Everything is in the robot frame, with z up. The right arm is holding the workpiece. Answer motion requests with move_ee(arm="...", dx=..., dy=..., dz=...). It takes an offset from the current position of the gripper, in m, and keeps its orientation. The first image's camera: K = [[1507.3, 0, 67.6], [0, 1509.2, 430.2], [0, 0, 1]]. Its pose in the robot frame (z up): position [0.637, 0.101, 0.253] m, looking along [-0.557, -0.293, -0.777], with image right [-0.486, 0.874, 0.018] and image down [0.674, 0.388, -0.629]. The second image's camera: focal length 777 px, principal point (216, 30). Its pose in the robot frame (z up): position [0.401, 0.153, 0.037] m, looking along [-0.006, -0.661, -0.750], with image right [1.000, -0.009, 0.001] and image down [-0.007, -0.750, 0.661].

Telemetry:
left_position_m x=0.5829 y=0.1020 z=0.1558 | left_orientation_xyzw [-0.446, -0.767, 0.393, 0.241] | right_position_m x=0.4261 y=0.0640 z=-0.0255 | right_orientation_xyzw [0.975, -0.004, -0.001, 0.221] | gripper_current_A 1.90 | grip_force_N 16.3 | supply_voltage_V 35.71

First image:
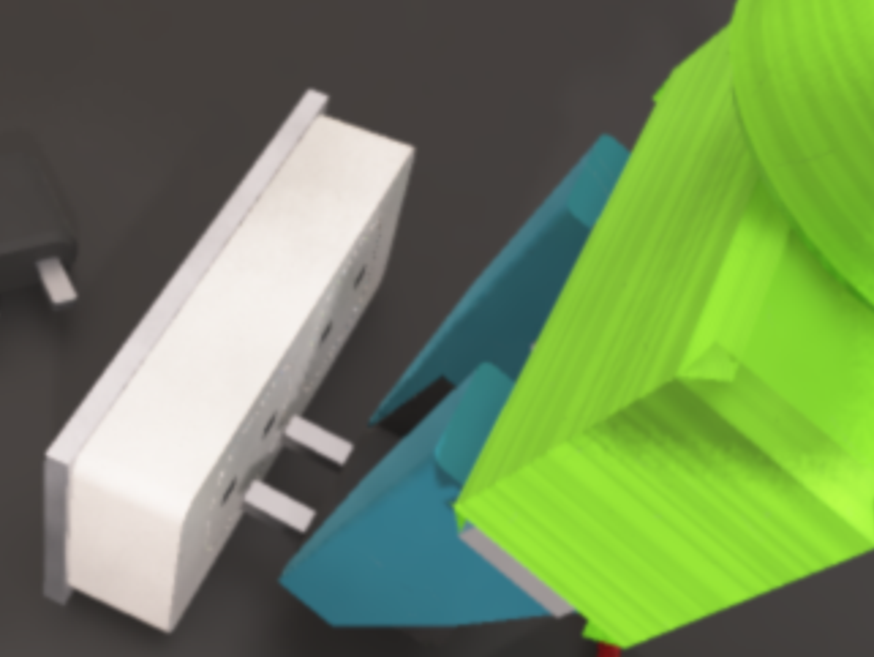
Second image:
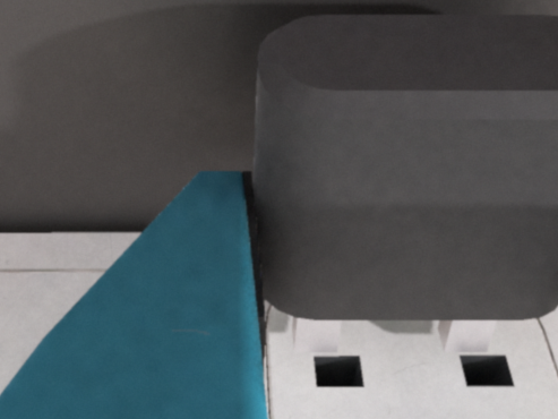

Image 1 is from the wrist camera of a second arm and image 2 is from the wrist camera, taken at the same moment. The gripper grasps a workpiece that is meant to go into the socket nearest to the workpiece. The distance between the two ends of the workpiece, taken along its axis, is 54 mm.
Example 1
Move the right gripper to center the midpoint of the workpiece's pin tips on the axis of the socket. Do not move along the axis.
move_ee(arm="right", dx=0.0036, dy=0.0000, dz=0.0031)
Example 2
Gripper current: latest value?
1.90 A
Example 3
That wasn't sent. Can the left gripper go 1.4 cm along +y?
move_ee(arm="left", dx=0.0000, dy=0.0140, dz=0.0000)
